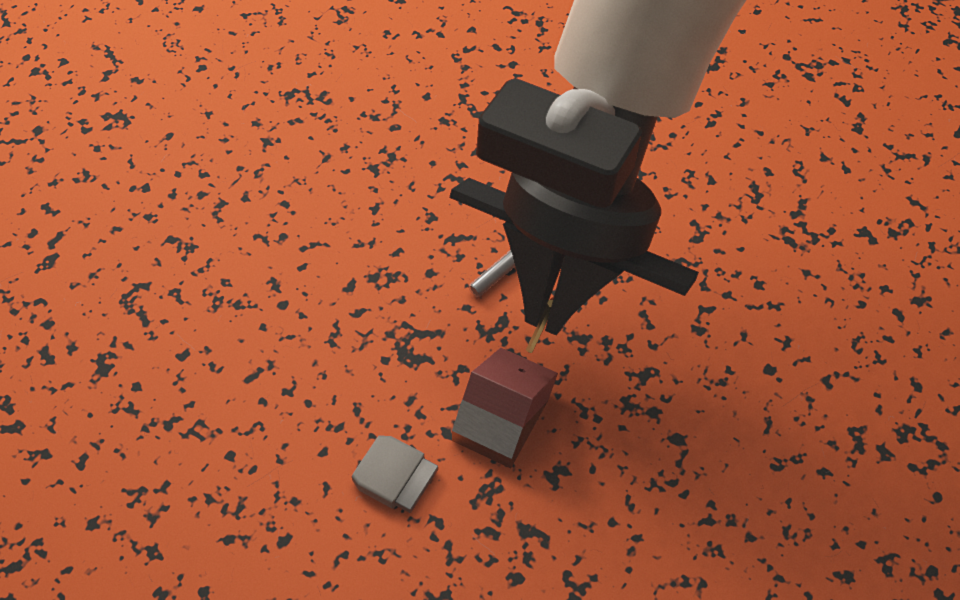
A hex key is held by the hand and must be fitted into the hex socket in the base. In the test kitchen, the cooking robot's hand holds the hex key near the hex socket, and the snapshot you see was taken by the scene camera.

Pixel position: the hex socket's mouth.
x=521, y=370
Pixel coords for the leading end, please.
x=529, y=351
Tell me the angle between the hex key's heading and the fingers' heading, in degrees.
9 deg
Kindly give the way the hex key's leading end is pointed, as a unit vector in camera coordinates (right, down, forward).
[-0.38, 0.84, 0.38]
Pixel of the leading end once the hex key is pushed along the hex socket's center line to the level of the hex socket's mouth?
x=522, y=370
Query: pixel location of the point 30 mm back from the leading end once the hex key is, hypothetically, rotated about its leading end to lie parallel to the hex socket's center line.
x=545, y=303
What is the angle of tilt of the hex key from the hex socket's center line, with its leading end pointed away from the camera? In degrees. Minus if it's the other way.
1
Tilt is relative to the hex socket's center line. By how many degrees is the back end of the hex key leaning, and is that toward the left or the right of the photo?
6°, toward the right.
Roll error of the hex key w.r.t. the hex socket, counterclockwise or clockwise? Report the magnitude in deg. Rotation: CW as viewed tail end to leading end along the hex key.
Can't tell exactly from this view: probably between 45 deg clockwise and 13 deg counterclockwise. A closer look or another angle would help.
